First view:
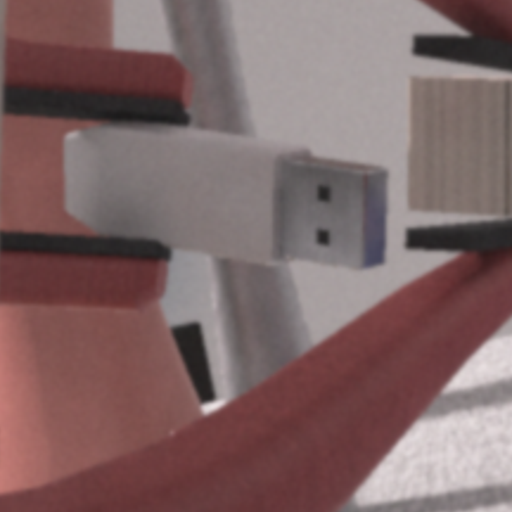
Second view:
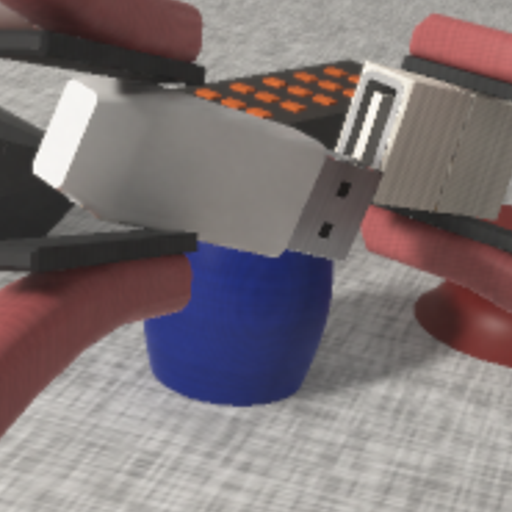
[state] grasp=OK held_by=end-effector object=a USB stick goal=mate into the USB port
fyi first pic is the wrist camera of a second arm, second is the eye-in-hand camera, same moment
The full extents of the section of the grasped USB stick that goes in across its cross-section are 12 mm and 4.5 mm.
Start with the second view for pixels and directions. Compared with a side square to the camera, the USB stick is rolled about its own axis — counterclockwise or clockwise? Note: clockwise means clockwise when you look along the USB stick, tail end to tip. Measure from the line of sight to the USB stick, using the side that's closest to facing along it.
clockwise
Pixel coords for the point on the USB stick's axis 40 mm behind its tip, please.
[99, 142]
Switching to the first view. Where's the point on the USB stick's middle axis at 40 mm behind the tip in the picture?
[110, 175]
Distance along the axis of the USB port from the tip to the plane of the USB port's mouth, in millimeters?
4 mm
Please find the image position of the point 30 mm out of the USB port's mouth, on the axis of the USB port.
[214, 131]
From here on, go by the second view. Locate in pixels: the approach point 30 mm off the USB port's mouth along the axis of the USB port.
[194, 96]
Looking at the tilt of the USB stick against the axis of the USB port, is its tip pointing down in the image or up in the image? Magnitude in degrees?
down, 4.9°
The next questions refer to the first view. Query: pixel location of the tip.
[376, 219]
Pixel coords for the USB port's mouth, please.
[425, 141]
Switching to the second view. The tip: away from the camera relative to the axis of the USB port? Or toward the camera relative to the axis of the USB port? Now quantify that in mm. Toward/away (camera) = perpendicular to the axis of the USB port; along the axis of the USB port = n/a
toward, 3 mm
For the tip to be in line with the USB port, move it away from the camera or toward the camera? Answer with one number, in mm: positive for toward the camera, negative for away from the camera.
-3
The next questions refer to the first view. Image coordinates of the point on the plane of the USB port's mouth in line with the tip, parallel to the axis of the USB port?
[403, 221]
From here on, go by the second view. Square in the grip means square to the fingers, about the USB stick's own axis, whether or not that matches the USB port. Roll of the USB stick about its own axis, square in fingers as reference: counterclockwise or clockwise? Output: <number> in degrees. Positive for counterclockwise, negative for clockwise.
-20.1
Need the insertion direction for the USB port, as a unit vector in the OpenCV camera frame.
[0.57, 0.09, 0.81]
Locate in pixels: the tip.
[353, 211]
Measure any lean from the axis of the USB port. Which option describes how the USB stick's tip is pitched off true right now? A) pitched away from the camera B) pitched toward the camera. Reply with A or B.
B
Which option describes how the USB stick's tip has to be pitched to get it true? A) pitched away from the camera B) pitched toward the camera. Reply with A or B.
A
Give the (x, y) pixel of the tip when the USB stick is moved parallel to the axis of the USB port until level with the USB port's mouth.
[371, 213]
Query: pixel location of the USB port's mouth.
[367, 131]
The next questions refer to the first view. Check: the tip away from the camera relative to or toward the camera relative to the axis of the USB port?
toward
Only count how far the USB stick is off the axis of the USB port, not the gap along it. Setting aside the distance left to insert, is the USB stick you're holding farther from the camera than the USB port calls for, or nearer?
Nearer
